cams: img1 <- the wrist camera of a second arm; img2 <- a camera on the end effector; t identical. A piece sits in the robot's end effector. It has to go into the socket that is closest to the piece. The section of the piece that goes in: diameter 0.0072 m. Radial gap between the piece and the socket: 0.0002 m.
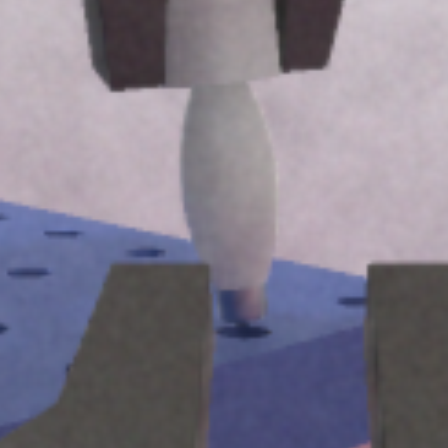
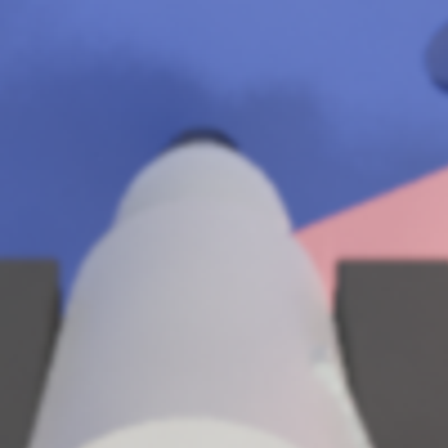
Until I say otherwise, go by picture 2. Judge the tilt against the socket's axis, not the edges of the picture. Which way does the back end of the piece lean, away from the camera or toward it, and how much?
Toward the camera, 4 degrees.
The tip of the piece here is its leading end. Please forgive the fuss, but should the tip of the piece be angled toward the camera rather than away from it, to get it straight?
Yes
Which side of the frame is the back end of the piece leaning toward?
Left
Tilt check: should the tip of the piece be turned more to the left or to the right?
left
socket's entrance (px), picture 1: [243, 331]
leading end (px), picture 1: [243, 317]
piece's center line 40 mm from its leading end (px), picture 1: [214, 37]
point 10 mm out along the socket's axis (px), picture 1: [244, 261]
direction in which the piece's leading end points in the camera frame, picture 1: [0.10, 0.99, 0.06]
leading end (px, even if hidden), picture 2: [203, 176]
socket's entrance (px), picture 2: [200, 169]
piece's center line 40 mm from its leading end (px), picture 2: [197, 362]
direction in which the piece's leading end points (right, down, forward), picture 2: [0.01, -0.20, 0.98]
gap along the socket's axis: 2.0 mm
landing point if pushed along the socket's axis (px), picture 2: [200, 169]
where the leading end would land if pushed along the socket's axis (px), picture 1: [243, 331]
